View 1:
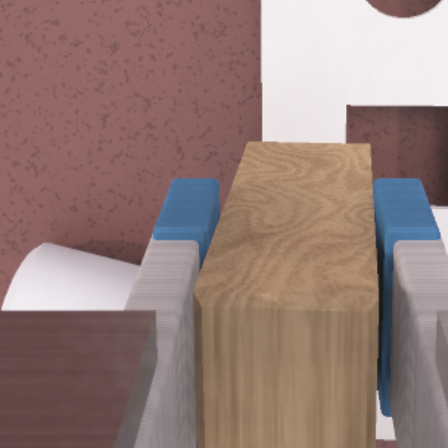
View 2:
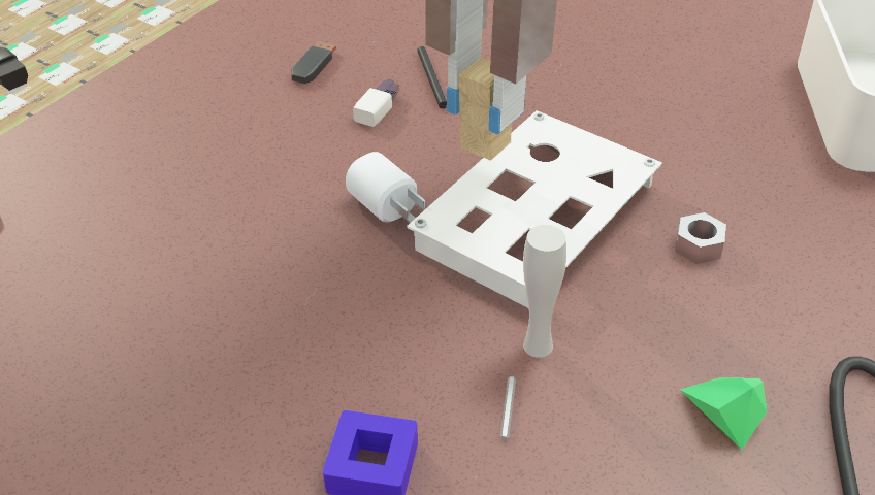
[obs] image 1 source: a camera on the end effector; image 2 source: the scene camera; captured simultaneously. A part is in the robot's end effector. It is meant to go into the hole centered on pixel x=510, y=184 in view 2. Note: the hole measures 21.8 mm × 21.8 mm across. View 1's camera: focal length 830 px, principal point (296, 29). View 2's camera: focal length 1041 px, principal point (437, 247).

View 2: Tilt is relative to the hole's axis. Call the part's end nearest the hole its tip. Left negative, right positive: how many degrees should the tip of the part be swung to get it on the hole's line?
-2°

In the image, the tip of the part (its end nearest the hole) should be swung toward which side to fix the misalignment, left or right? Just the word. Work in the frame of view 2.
left

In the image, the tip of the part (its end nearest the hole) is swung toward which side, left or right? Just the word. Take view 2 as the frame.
right

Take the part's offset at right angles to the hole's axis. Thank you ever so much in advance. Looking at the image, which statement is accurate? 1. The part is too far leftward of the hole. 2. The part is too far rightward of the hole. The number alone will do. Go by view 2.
1

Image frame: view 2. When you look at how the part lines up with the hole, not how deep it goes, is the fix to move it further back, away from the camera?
No
